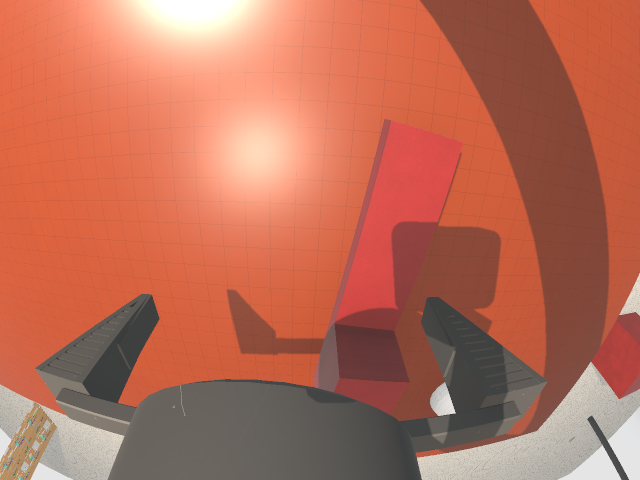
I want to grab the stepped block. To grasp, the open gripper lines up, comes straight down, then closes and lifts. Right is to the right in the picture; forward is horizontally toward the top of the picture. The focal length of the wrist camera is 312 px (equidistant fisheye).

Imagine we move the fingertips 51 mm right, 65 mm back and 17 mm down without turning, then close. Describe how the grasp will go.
It's held firmly, and lifts cleanly.
